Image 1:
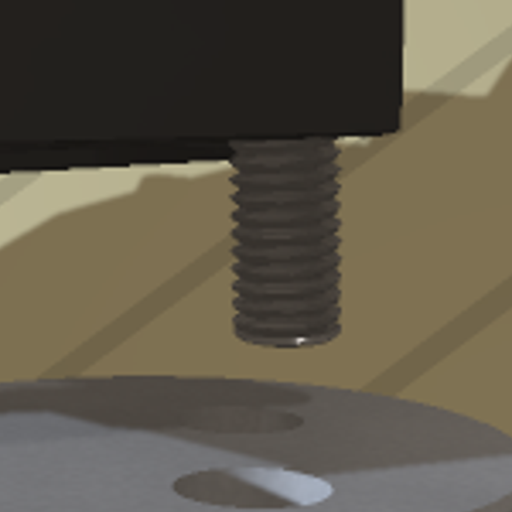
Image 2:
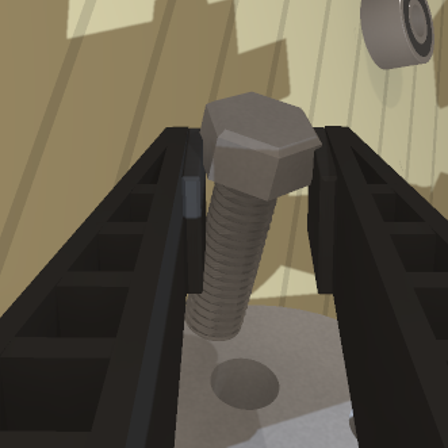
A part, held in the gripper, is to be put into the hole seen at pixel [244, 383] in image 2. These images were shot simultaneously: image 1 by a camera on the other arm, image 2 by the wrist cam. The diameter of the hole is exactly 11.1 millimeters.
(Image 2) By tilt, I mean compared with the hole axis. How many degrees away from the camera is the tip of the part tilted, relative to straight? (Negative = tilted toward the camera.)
3°

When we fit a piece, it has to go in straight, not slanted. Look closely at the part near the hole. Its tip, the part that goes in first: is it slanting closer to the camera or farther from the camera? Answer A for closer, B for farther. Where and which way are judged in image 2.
B

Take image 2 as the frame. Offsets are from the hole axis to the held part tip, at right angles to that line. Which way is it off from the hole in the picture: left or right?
Left

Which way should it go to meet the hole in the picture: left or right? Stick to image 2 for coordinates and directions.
Right

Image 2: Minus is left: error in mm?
-6.3 mm

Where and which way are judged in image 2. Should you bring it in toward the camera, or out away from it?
In toward the camera

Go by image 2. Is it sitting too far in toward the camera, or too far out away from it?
Too far out away from it

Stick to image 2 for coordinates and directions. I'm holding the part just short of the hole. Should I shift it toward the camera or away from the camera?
I should shift it toward the camera.

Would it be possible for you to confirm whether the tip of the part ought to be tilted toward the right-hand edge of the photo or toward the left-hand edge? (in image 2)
It ought to be tilted toward the right-hand edge.

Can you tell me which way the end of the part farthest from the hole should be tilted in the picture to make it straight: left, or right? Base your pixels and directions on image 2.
Left
